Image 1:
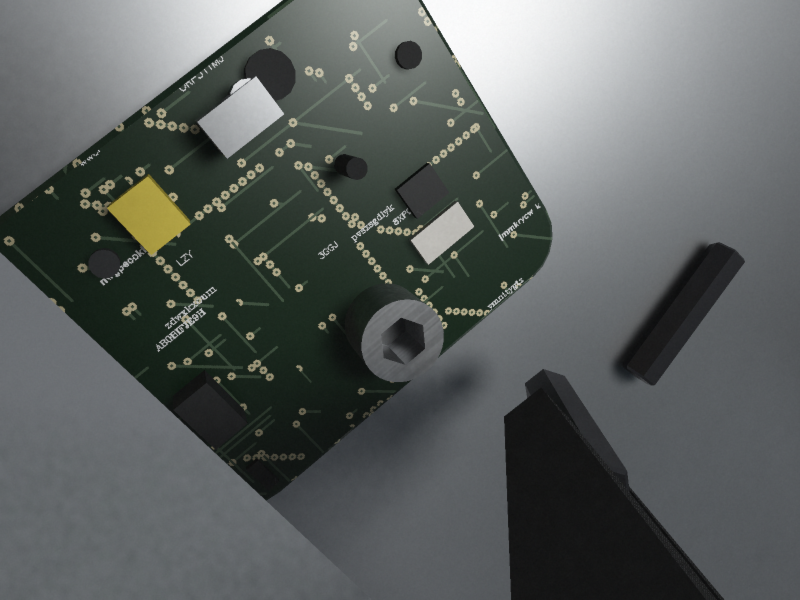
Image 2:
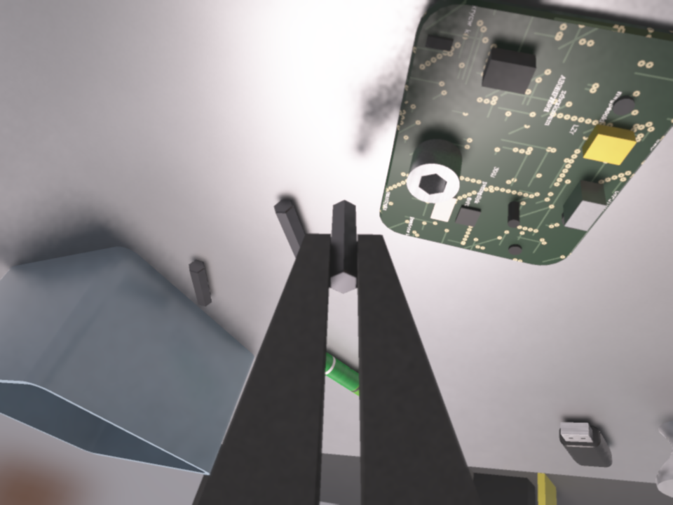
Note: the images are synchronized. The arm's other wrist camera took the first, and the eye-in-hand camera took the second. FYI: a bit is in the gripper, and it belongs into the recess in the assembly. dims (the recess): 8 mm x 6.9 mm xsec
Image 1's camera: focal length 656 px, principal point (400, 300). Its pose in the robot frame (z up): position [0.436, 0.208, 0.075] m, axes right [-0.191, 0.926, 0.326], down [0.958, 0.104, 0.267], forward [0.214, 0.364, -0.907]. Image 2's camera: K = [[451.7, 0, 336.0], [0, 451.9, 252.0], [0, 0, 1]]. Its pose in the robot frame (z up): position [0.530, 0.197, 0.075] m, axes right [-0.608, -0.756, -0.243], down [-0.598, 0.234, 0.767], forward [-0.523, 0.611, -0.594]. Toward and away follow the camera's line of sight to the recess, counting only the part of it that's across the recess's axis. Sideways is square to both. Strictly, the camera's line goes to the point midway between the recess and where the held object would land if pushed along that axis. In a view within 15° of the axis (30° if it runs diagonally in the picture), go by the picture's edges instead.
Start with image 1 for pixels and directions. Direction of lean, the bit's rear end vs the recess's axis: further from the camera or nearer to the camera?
Nearer

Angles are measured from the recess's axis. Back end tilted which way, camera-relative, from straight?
Toward the camera.
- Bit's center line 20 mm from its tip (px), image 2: (343, 253)

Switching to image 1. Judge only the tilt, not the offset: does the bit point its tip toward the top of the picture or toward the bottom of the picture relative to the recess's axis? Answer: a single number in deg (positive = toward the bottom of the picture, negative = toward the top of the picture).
-12
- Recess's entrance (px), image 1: (403, 341)
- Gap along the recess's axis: 3.6 mm
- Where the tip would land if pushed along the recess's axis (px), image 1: (534, 380)

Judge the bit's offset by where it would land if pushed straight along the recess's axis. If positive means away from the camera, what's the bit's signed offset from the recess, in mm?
+24.2 mm

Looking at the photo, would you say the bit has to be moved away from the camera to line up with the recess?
No
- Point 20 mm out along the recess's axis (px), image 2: (422, 241)
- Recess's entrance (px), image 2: (432, 184)
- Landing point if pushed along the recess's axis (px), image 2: (347, 201)
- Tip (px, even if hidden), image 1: (545, 389)

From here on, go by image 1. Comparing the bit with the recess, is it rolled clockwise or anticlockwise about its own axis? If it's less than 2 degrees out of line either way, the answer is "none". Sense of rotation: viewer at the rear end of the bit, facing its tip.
Anticlockwise
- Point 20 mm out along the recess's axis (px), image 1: (455, 392)
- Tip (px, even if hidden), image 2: (344, 209)
